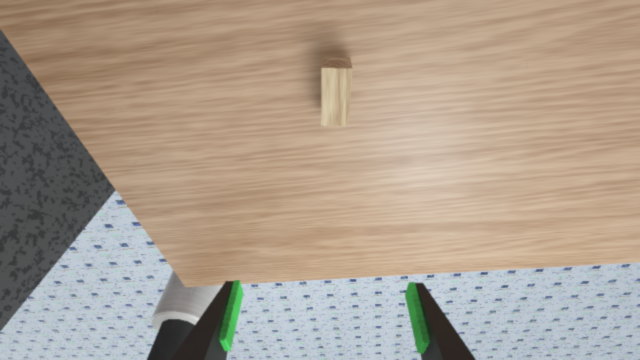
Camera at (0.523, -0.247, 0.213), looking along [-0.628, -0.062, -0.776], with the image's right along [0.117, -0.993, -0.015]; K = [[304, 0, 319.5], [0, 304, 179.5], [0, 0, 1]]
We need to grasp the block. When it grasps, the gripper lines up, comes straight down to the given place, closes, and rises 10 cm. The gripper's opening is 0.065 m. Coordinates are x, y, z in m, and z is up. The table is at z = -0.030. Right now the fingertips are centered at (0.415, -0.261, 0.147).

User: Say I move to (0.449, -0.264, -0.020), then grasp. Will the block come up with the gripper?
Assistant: Yes

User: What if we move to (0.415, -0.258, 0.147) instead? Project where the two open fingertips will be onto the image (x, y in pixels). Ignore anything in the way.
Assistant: (234, 285) and (399, 287)

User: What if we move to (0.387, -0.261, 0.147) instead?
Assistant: (244, 319) and (388, 321)

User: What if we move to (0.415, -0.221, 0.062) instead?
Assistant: (205, 155) and (313, 155)
